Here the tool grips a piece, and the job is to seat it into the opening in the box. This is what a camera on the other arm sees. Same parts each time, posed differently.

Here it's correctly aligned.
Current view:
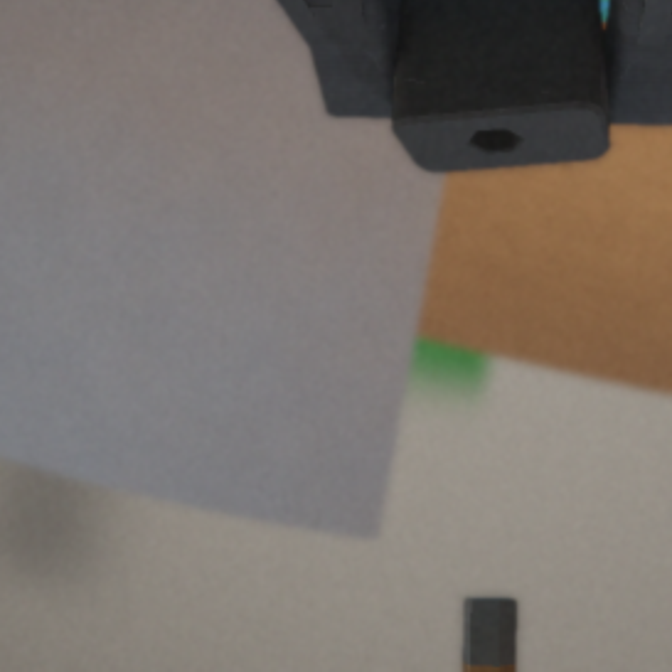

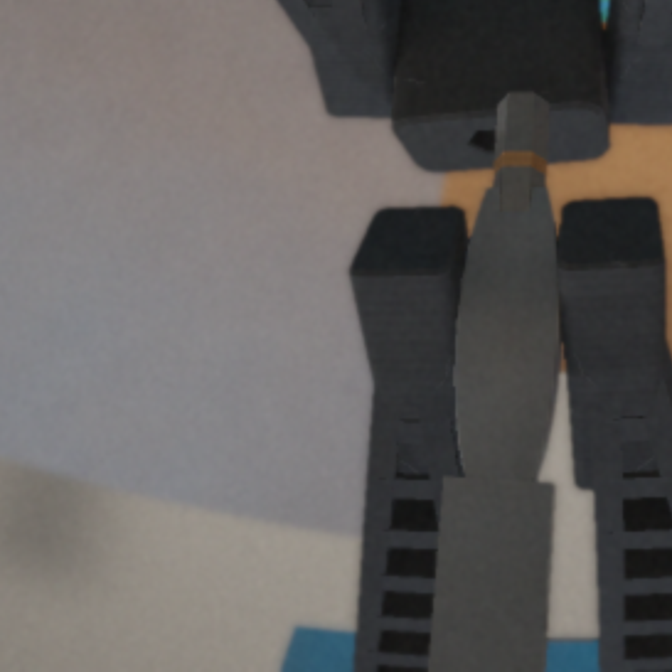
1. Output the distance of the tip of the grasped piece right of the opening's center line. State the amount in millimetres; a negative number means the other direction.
3
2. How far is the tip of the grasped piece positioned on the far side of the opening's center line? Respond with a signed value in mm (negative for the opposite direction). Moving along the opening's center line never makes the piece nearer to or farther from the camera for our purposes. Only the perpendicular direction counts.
-11
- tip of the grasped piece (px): [523, 102]
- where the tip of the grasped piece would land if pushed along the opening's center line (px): [523, 100]
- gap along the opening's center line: 0 mm

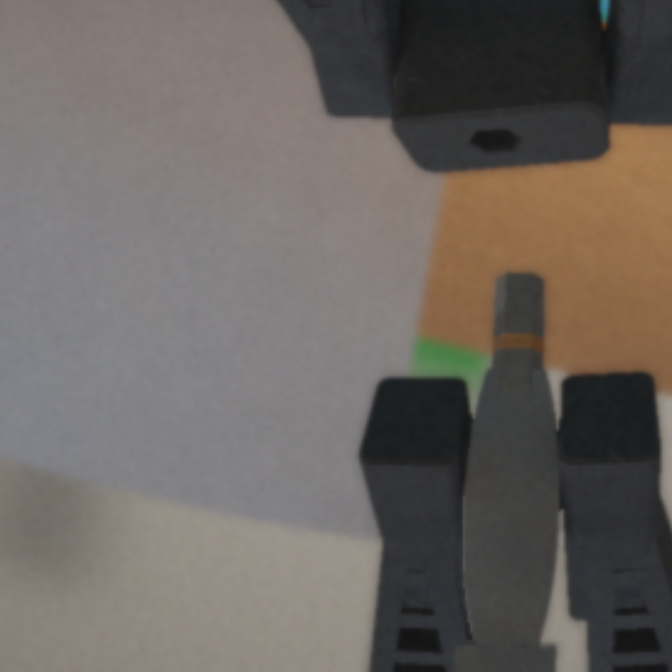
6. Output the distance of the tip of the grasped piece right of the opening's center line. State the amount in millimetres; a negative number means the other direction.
3
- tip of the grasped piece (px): [520, 278]
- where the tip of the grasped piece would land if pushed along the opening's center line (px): [519, 141]
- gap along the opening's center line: 18 mm

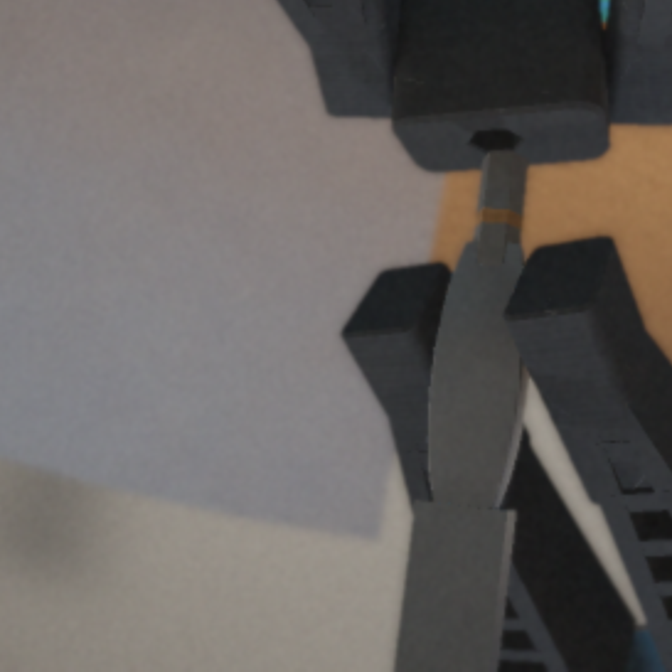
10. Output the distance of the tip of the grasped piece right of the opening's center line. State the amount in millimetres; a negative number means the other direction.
1
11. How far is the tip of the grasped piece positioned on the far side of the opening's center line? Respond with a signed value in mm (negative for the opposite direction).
0
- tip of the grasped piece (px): [505, 159]
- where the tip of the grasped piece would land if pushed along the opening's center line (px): [505, 140]
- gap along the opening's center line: 3 mm

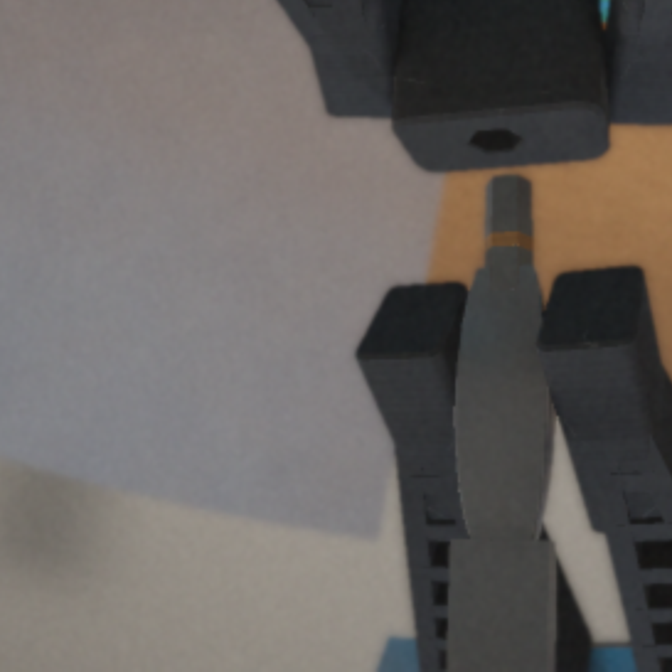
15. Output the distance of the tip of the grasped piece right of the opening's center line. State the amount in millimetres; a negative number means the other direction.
2
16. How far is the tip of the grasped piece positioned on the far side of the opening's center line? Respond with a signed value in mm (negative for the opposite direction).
-1
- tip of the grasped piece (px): [509, 181]
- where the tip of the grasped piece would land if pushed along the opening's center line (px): [509, 136]
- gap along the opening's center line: 6 mm

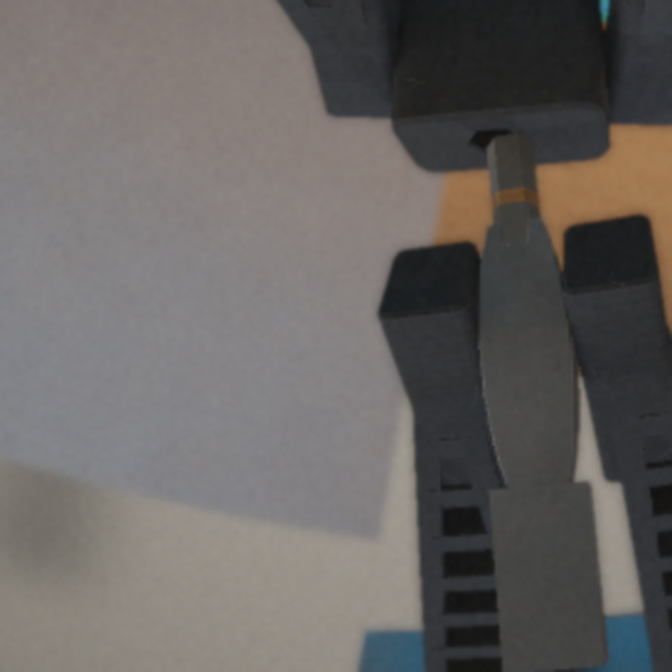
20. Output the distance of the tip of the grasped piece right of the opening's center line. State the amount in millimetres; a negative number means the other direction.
2
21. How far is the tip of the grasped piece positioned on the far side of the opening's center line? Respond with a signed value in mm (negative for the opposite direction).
0
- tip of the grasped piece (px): [509, 143]
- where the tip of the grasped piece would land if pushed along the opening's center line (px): [509, 140]
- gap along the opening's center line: 0 mm

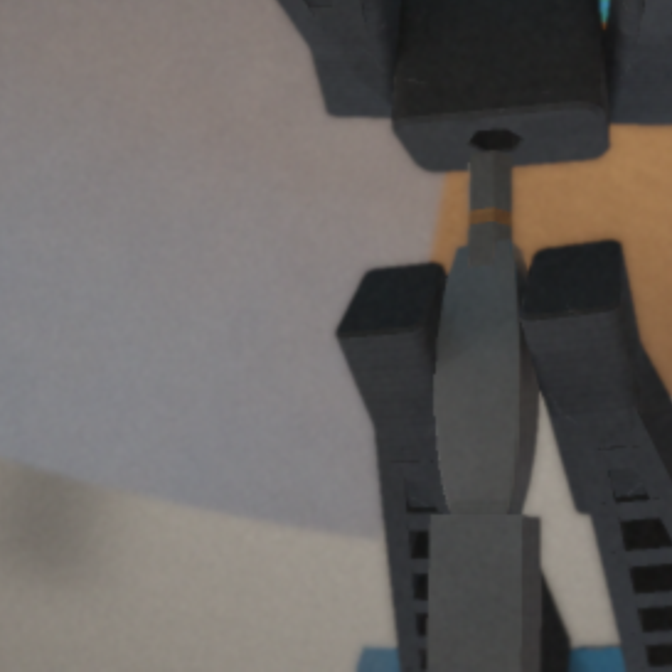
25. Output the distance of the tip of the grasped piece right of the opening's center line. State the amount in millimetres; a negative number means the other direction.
-1
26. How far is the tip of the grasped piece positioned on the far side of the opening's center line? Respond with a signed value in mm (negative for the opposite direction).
-2
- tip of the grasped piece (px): [490, 160]
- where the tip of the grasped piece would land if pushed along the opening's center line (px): [491, 134]
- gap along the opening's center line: 3 mm

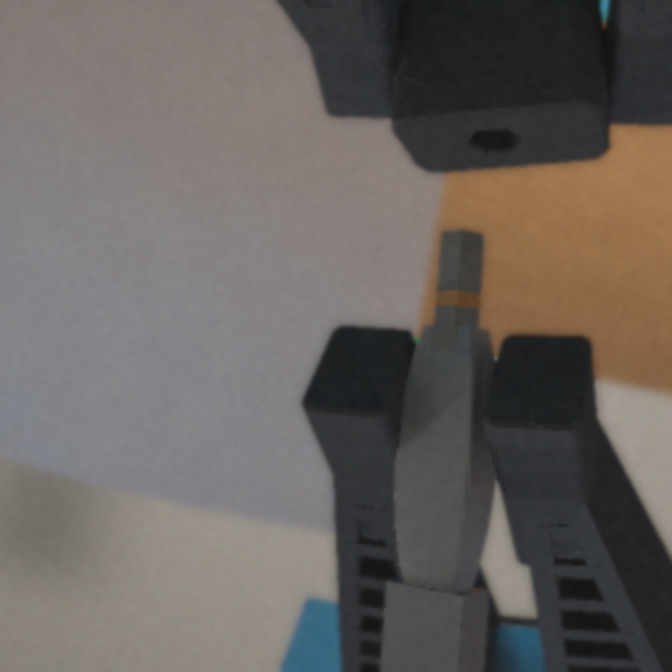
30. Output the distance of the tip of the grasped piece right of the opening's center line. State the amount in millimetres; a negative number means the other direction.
-4
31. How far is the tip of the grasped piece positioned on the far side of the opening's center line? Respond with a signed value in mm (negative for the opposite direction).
1
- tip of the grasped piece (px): [463, 234]
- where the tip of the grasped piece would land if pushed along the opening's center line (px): [465, 143]
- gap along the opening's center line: 12 mm
